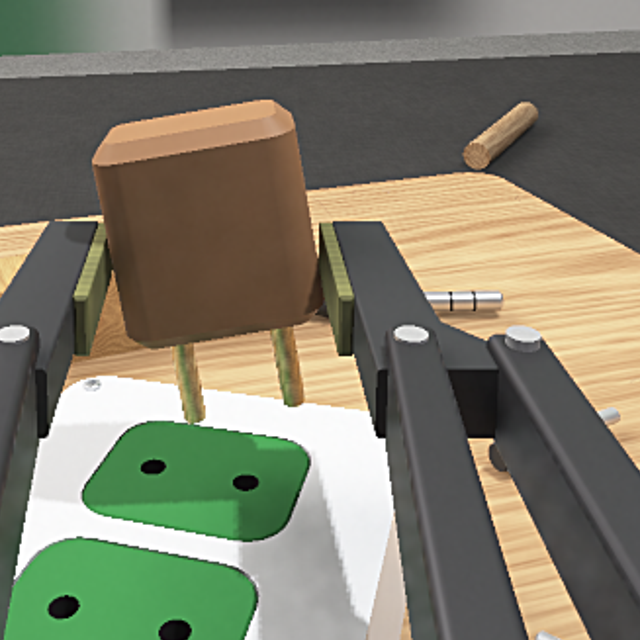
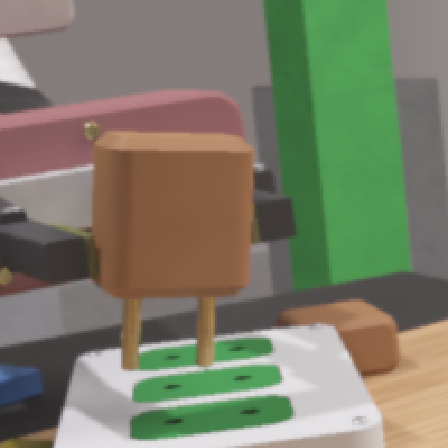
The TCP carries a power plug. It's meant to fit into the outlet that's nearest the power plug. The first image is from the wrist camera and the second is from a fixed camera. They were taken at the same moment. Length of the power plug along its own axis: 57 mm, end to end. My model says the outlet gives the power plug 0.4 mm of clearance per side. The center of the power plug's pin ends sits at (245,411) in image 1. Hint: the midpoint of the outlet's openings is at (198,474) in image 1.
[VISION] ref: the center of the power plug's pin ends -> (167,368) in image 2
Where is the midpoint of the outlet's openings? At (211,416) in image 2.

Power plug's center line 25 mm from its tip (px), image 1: (222,287)
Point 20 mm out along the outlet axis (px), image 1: (194,378)
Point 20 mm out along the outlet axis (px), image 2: (202,338)
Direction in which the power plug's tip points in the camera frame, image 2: [-0.05, 0.99, 0.11]
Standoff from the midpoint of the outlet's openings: 14 mm
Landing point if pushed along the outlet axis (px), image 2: (173,423)
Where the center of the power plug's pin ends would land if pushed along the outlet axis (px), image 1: (247,477)
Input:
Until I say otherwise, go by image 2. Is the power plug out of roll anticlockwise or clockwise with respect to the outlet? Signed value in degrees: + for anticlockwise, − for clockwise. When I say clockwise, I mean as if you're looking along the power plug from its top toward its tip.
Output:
+18
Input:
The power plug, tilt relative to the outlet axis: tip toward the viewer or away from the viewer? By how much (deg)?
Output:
1° toward
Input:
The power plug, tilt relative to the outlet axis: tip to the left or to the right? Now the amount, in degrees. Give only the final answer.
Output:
8° left
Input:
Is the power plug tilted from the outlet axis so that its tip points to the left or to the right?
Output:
Left
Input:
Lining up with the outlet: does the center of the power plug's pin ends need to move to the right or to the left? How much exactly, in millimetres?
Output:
9 mm right
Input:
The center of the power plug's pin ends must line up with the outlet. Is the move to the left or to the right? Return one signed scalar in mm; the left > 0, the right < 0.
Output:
-9
